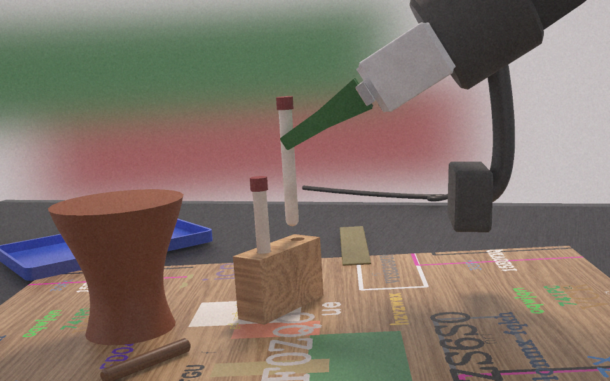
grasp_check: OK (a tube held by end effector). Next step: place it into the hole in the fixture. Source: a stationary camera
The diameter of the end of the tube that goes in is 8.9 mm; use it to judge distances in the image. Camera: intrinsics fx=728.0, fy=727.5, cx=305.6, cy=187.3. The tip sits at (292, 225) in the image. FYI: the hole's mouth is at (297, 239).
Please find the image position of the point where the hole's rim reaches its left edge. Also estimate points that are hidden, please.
(290, 239)

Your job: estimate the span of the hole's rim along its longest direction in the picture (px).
14 px

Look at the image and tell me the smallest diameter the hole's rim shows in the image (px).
3 px

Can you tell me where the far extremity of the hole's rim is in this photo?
(297, 237)

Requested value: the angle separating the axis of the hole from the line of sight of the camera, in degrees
76 degrees

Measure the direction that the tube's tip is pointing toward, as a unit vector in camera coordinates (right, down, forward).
[0.06, 0.98, 0.18]

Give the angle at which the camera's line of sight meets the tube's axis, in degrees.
77 degrees

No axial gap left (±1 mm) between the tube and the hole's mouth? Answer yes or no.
no

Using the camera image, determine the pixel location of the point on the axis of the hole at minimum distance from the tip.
(296, 225)

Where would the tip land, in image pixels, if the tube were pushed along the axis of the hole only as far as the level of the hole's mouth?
(293, 239)

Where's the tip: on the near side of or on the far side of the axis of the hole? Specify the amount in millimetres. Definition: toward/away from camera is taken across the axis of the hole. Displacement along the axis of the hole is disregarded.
Can't tell exactly from this view: probably between 3.0 mm to the near side and 10.0 mm to the far side. I'd look again from closer, or from another side.
